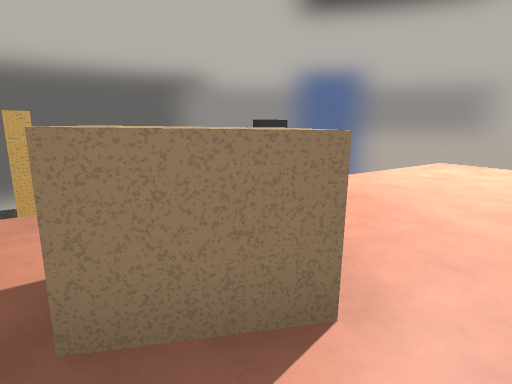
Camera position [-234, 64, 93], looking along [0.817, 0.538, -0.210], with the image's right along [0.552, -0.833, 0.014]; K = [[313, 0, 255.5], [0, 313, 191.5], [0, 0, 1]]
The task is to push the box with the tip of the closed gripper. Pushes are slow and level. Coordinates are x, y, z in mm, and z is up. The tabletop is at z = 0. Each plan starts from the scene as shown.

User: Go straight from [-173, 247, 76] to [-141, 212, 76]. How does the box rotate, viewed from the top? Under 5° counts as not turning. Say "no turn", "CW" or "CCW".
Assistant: no turn

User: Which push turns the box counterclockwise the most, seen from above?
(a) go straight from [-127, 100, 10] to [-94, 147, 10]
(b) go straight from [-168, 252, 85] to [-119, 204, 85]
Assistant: (a)
